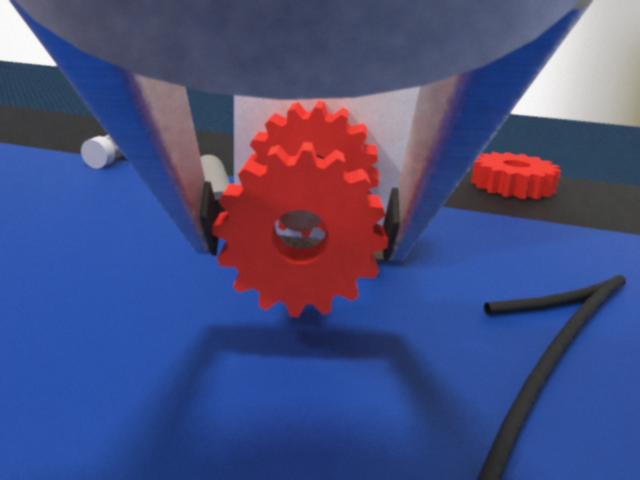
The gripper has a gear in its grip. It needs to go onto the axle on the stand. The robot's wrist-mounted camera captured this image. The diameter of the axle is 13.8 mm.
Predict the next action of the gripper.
Swing the gear's tail end 3.0 deg left and 6.2 deg away from the camera, pivoting on its leading end. Shift the gear 1.7 mm left and 2.6 mm toward the camera. Then guide it straight on.
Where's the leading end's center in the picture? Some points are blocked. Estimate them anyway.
(301, 223)
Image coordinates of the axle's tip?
(299, 210)
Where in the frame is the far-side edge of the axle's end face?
(293, 230)
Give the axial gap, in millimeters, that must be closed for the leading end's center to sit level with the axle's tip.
3.0 mm
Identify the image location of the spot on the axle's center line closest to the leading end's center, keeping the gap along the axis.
(298, 213)
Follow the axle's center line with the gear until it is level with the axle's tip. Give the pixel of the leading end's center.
(302, 219)
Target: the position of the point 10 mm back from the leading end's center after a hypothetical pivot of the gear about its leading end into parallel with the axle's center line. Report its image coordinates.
(297, 236)
